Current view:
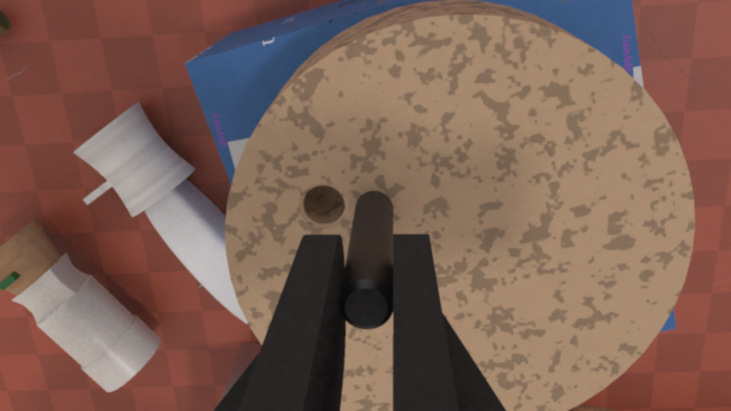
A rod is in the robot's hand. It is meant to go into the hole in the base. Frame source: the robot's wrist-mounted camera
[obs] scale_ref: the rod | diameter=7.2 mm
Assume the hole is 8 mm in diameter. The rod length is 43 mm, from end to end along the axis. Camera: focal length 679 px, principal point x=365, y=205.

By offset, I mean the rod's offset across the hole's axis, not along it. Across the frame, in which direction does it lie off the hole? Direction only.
right
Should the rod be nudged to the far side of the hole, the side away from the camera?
Yes
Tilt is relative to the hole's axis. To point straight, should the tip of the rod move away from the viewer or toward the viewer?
toward
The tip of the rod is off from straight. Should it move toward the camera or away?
toward
